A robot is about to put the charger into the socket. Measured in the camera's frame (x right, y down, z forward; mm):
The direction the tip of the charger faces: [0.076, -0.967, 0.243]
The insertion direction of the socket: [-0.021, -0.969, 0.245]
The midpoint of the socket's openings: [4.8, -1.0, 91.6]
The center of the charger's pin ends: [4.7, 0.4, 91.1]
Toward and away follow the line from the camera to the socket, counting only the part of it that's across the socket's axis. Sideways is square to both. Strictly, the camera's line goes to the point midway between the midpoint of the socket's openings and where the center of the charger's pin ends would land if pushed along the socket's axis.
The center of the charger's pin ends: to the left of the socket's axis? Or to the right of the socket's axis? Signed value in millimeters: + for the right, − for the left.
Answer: -0.1

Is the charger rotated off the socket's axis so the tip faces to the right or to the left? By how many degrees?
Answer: Right, 6°

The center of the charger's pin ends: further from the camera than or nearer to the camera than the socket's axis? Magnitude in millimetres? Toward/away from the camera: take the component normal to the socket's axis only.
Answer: Nearer, 0.1 mm
